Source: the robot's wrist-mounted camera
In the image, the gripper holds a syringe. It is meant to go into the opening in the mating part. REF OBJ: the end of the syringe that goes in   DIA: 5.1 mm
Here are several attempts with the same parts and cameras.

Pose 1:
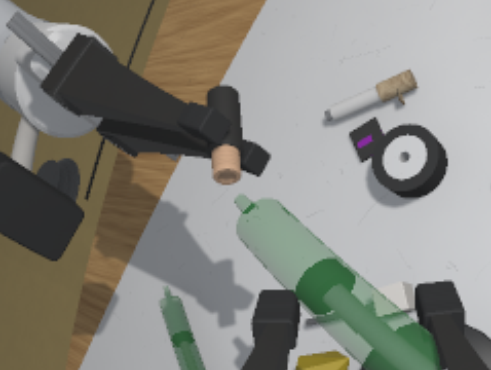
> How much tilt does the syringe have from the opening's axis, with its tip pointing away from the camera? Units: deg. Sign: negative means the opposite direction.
15.5

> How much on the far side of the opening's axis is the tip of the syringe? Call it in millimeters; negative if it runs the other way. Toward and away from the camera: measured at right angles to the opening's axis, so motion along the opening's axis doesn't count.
1.2

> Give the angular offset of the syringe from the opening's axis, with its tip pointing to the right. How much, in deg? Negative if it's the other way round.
-26.5

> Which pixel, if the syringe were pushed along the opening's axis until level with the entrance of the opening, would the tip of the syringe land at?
(238, 178)

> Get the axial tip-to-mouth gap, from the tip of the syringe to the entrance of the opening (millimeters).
8.1 mm

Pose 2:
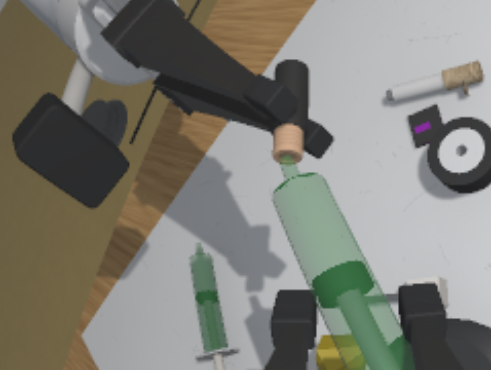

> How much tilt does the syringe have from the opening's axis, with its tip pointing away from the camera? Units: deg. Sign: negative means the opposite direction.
2.8

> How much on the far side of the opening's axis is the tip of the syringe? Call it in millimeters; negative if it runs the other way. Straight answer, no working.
-3.0

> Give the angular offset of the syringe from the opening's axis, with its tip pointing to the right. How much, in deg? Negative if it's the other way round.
-21.5

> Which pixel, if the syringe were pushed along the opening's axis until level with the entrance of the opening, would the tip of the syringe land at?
(286, 151)

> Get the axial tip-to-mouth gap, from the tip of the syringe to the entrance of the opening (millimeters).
3.0 mm

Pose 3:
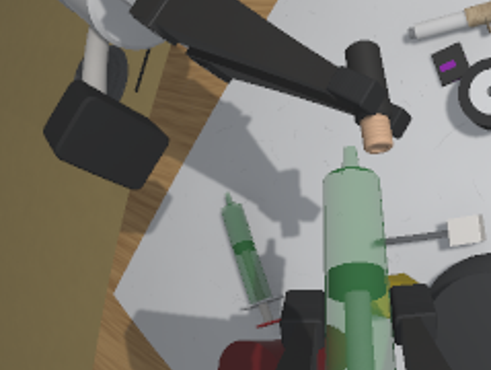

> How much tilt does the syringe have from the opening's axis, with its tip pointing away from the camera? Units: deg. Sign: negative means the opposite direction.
12.2

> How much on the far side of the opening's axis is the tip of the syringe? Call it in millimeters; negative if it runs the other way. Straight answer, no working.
-4.1

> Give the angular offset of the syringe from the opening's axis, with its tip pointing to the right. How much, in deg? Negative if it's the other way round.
3.7

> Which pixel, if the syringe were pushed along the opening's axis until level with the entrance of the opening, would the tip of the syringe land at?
(349, 147)

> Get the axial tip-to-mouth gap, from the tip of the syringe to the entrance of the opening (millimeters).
0.6 mm

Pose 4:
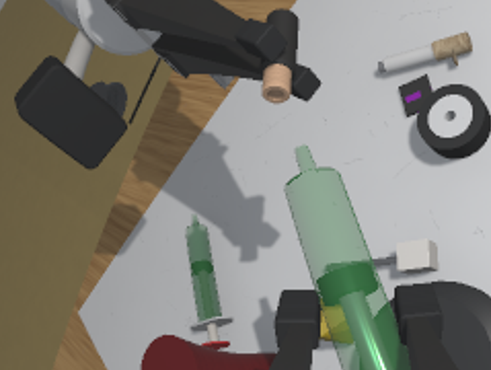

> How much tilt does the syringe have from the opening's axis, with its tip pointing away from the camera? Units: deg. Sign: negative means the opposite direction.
-3.2

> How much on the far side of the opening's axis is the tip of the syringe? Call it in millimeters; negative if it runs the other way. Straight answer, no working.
-1.5

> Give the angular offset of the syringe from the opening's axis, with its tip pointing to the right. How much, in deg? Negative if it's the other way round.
-16.7

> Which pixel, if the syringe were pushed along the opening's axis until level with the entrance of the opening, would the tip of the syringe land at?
(303, 93)

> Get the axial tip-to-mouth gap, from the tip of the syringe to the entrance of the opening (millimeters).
21.5 mm

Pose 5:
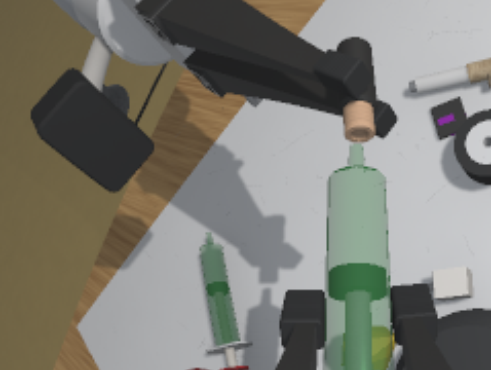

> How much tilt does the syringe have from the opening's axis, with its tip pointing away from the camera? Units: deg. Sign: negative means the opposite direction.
-1.1

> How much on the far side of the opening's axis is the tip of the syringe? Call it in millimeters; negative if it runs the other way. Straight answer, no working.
2.8

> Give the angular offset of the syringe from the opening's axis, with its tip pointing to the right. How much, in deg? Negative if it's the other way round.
2.2

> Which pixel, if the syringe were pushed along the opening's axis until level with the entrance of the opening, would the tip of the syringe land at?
(355, 140)

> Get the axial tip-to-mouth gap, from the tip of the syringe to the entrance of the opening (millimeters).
2.6 mm

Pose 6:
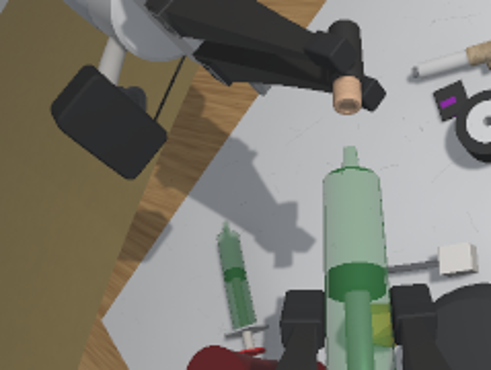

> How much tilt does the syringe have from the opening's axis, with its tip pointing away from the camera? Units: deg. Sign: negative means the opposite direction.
0.0

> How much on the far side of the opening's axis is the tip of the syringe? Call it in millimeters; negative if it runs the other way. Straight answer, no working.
0.0

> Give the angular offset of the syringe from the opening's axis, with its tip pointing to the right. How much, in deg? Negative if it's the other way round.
0.0

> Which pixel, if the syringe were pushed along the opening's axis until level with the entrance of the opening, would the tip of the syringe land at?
(347, 107)

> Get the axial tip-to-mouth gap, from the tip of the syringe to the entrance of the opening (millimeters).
16.5 mm

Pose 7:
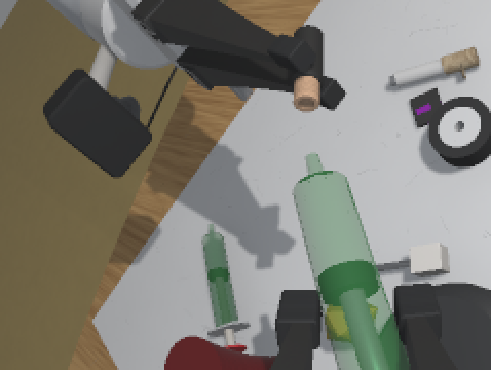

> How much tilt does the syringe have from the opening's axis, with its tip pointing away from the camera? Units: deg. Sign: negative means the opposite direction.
1.7

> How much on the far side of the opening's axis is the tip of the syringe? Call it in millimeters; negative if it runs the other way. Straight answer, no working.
-6.6

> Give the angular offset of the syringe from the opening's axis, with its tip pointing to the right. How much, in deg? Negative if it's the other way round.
-12.7

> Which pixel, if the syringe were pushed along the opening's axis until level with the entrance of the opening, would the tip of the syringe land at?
(313, 90)

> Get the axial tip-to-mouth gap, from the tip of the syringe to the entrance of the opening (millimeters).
27.7 mm

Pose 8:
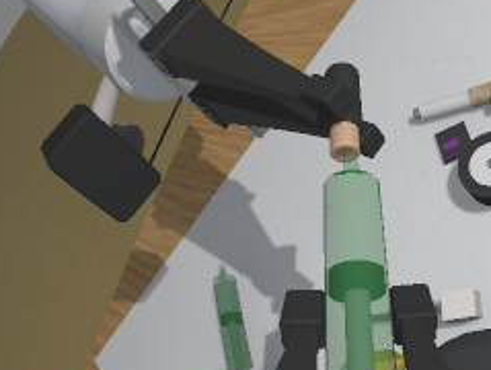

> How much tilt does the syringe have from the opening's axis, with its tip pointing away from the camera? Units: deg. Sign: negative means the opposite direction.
0.0

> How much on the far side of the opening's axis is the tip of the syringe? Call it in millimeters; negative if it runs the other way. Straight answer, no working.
-0.4

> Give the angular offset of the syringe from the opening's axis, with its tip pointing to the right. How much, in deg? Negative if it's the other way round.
0.0

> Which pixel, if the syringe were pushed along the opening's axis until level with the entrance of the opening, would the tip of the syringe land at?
(350, 153)

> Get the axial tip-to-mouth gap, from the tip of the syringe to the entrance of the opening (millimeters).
1.1 mm
